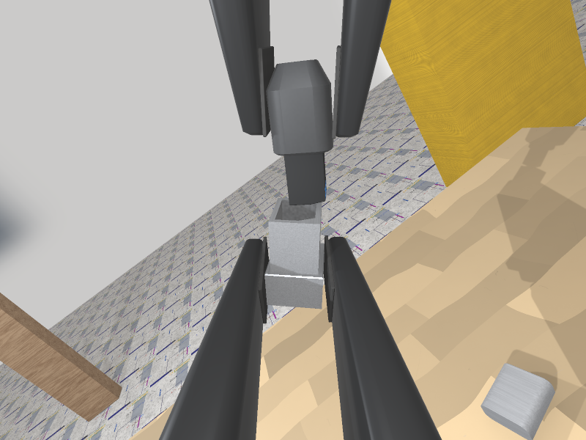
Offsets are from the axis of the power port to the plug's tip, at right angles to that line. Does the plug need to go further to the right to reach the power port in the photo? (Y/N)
N
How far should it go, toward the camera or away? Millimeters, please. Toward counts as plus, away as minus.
+7.7 mm
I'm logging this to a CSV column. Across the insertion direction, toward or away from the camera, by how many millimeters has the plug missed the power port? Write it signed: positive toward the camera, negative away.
-7.7
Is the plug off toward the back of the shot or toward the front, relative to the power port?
Toward the back
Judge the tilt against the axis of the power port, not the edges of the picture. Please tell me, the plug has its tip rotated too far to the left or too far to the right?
Too far to the right.
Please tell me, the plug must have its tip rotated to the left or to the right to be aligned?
To the left.
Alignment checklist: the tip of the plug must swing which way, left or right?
left
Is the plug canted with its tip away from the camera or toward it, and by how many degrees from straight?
Tip toward the camera, 2°
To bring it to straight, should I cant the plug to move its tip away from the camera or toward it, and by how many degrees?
Tip away from the camera, 2°
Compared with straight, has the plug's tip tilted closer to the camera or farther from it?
Closer to the camera.
